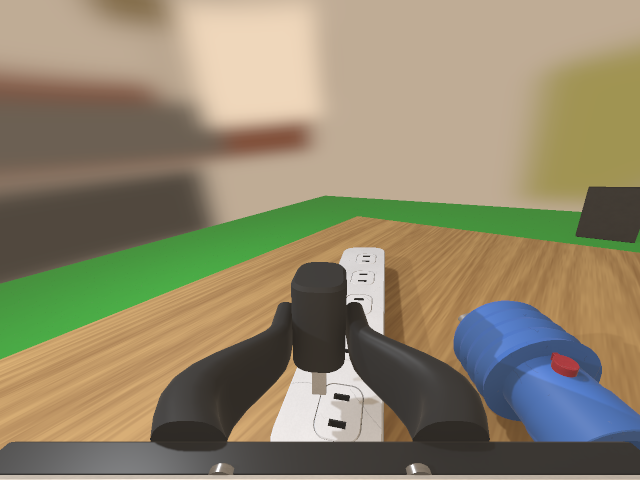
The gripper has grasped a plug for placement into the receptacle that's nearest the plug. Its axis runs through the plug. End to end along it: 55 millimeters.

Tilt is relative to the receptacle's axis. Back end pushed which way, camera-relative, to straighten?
Toward the camera.

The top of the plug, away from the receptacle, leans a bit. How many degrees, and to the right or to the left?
6° to the right

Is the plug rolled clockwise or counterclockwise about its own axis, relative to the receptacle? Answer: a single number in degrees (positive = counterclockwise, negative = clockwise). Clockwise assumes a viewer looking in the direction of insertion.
10

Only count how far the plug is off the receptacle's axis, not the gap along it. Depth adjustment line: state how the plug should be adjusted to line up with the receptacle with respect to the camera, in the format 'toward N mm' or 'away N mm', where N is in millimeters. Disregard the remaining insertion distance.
toward 5 mm

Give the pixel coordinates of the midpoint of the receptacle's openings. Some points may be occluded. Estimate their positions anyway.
[339, 409]

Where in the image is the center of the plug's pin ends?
[320, 382]

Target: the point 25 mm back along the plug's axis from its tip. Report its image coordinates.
[320, 335]

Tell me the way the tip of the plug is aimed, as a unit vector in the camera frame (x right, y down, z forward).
[0.00, 0.97, 0.24]

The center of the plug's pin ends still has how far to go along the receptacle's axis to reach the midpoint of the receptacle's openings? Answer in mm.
13 mm

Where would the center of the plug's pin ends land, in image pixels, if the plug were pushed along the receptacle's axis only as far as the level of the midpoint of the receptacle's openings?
[323, 402]

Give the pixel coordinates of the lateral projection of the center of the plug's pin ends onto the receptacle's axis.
[337, 389]

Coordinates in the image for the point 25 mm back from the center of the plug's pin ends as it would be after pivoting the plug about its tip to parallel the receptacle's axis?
[314, 340]
